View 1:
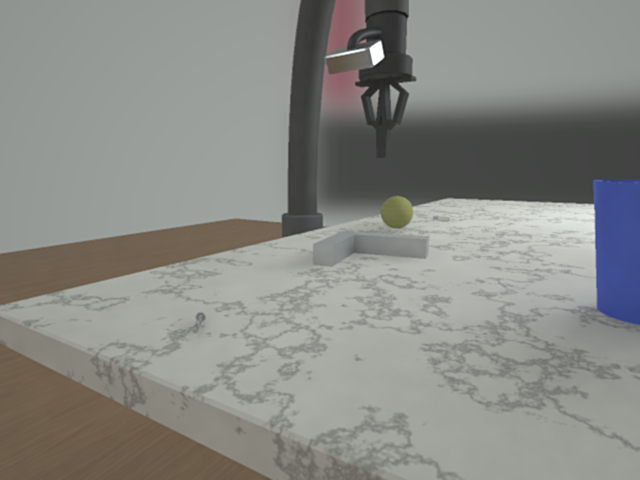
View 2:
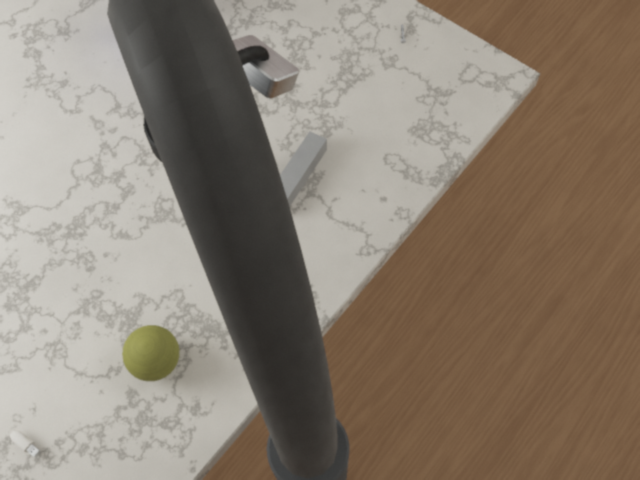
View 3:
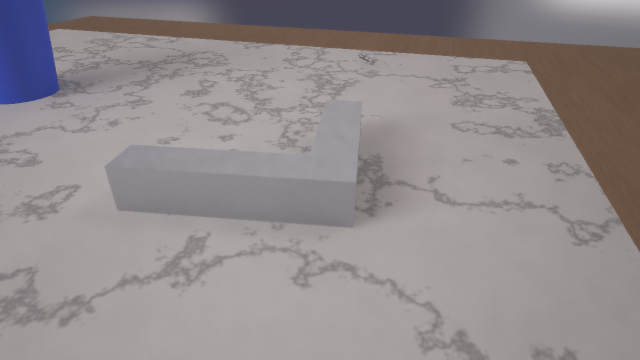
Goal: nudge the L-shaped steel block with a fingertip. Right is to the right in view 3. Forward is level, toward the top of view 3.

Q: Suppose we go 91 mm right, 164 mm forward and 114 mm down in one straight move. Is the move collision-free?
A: Yes
